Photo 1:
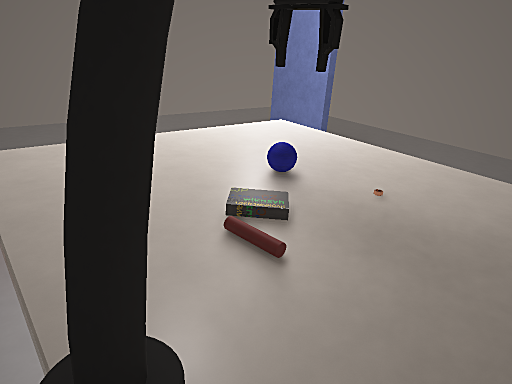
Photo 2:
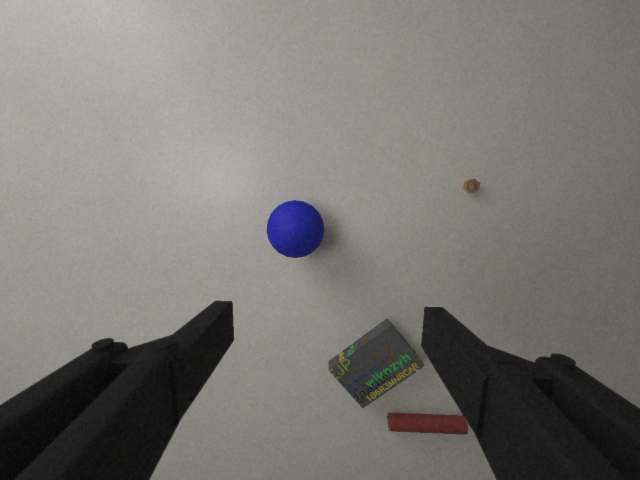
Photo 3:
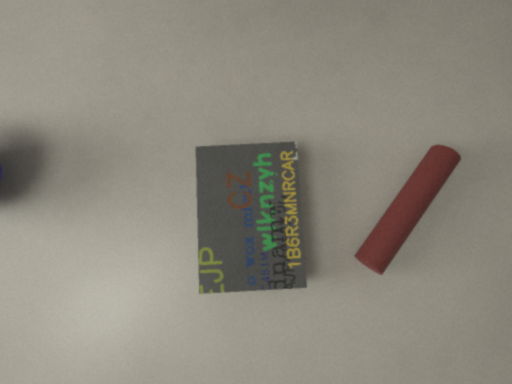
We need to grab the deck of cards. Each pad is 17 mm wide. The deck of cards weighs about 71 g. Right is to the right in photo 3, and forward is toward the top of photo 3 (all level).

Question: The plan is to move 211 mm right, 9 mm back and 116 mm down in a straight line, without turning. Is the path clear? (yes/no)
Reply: yes
